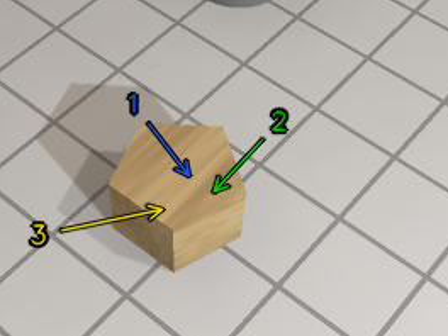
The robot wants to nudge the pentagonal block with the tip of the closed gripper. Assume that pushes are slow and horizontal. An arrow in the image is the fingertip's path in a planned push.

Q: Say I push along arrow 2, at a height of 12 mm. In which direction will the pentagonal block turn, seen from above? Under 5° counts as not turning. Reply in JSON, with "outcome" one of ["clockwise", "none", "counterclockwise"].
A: {"outcome": "clockwise"}
